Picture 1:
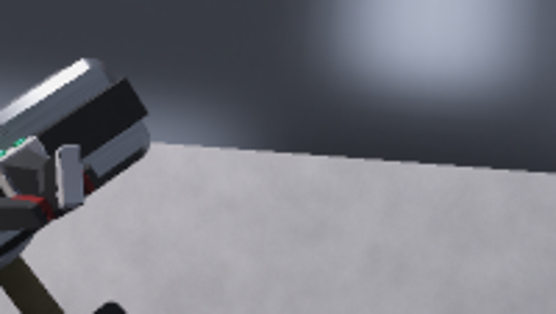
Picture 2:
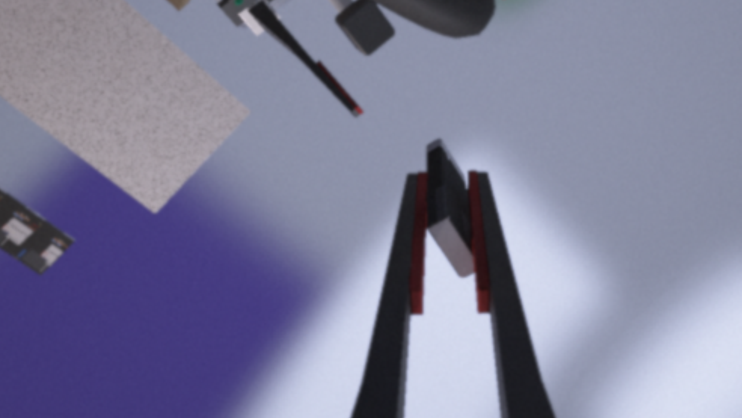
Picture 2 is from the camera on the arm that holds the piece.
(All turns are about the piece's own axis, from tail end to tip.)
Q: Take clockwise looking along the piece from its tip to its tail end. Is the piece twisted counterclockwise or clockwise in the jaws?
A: clockwise
